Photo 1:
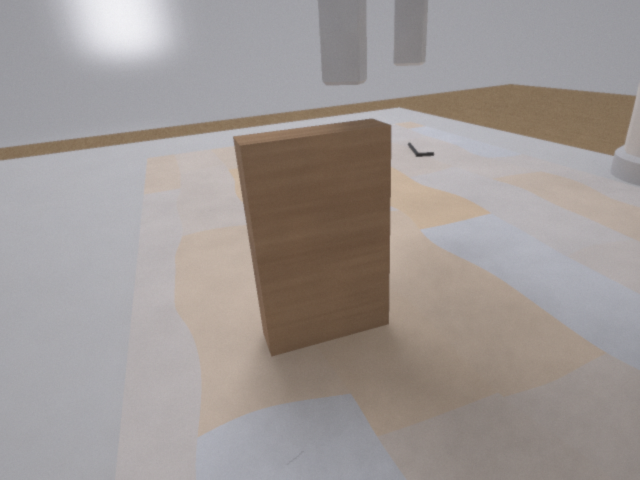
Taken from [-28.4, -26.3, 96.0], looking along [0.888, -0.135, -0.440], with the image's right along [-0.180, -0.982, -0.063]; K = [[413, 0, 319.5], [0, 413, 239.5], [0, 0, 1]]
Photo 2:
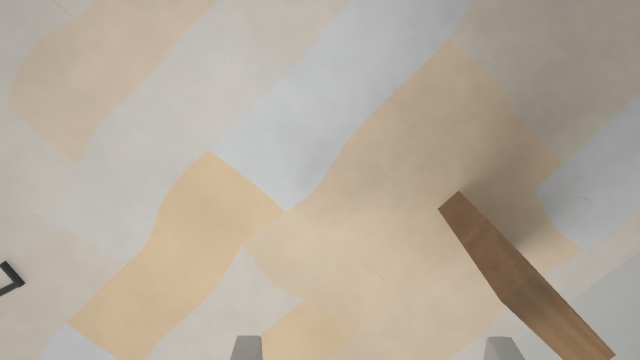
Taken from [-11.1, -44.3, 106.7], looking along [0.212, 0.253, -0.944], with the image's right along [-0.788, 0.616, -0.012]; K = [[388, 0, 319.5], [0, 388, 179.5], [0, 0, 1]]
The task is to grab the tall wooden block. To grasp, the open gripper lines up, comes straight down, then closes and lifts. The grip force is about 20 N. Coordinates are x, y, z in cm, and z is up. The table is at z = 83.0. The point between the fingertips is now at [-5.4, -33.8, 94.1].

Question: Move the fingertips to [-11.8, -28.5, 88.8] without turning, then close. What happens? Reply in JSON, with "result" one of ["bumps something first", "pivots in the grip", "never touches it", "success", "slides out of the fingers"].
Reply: {"result": "success"}

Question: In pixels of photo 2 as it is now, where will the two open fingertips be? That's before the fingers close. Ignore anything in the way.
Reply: [431, 282] and [598, 283]

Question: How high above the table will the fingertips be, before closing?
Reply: 5.8 cm
